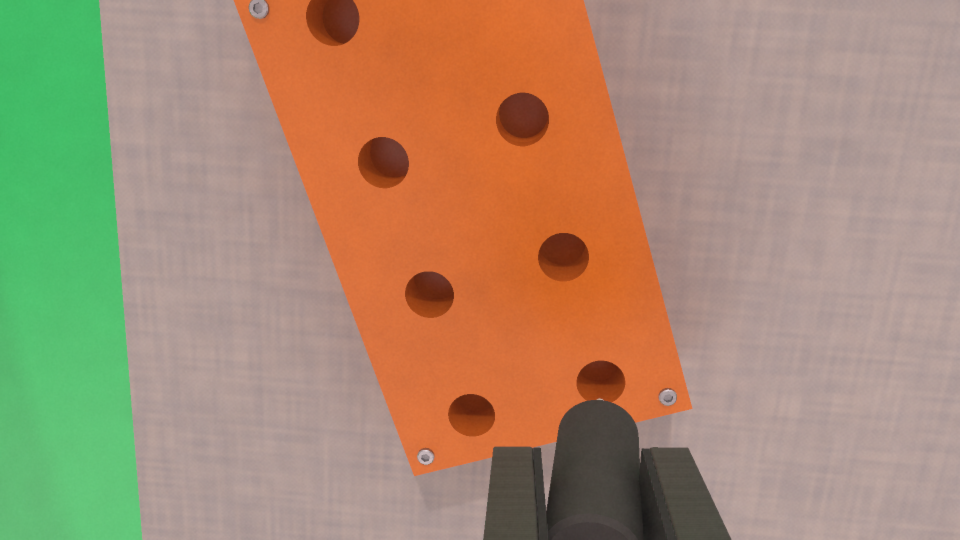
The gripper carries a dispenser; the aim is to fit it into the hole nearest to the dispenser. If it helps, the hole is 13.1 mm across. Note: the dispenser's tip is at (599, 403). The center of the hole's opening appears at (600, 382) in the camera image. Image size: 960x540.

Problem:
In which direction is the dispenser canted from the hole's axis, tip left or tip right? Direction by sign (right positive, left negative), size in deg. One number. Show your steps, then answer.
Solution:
Tip at (599, 403)
50 mm back along its center line: (593, 526)
If it were straight, that would be at (618, 527)
The difference has a component of 24.5 px left
At about 5.51 px/mm, that's 24.5 / 5.51 = 4.4 mm
Its tail end leans asin(4.4 / 50) = 5° that way, so its tip points right
=> 5
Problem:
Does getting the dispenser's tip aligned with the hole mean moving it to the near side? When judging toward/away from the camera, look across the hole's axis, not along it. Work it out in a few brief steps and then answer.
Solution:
Tip at (599, 403), hole at (600, 382)
Gap along the axis ≈ 21.6 mm
Pushed straight in, it lands at (594, 366)
Its miss has a component of 17.1 px to the near side
Scale that way ≈ 3.42 px/mm
Offset = 17.1 / 3.42 = 5.0 mm
=> No
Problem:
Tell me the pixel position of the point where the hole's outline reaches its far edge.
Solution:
(604, 404)
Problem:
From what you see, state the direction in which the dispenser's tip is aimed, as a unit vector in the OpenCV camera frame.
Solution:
[0.16, -0.30, 0.94]
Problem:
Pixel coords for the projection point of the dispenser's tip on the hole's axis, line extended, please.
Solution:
(606, 420)
